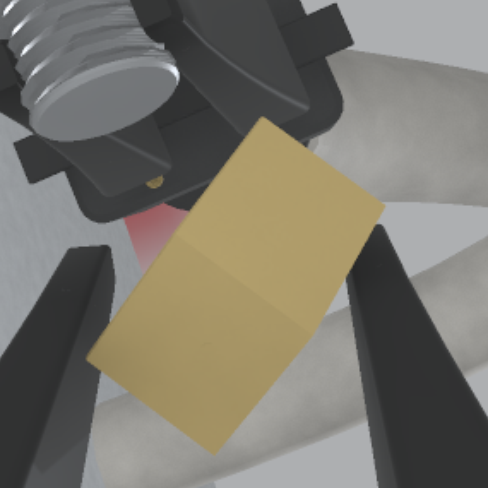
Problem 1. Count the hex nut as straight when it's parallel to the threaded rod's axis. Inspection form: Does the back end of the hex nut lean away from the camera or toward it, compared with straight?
The back end leans 12° away from the camera.

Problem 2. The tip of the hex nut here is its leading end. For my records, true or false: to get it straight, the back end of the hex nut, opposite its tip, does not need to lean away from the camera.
True

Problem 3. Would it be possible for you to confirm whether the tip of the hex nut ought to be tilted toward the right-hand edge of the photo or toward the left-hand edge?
It ought to be tilted toward the right-hand edge.

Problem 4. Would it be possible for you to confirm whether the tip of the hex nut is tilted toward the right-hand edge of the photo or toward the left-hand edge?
It is tilted toward the left-hand edge.

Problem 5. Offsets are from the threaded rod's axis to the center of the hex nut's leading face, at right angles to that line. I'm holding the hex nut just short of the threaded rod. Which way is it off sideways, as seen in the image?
Right.

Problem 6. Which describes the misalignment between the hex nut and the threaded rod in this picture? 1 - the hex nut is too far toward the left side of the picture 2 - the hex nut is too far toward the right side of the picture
2

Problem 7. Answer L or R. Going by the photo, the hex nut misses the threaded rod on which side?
R
